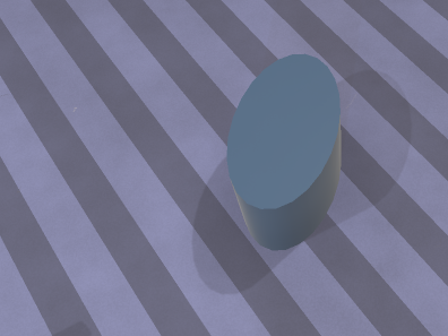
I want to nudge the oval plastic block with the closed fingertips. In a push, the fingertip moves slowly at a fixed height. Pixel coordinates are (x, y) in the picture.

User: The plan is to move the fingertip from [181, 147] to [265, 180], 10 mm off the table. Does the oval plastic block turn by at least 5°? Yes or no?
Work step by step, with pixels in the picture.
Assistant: In the picture, it goes mostly right.
The center of mass is at [288, 151]. Projected to the push's height, it's at [290, 163].
The push's line passes below the center of mass.
Pushing right, below the center of mass, turns it counterclockwise.
Answer: Yes
